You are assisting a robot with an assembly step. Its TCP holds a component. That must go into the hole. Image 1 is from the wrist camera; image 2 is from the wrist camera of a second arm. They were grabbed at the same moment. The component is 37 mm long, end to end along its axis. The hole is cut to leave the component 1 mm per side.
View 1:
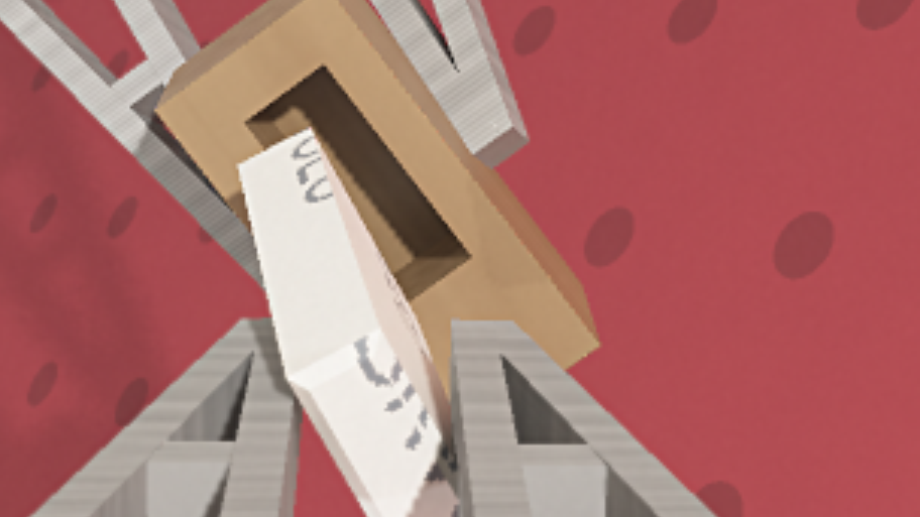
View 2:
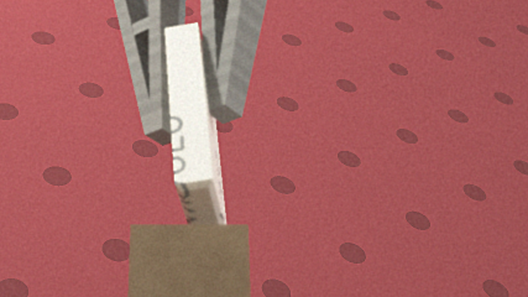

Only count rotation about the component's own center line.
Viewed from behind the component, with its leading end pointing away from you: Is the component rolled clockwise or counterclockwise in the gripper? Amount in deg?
27° counterclockwise

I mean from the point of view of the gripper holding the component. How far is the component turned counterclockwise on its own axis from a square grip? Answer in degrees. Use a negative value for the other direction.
+27

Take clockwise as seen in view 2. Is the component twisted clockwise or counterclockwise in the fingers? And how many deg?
27° clockwise

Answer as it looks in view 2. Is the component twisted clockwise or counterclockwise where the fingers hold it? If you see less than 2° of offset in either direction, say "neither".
Clockwise
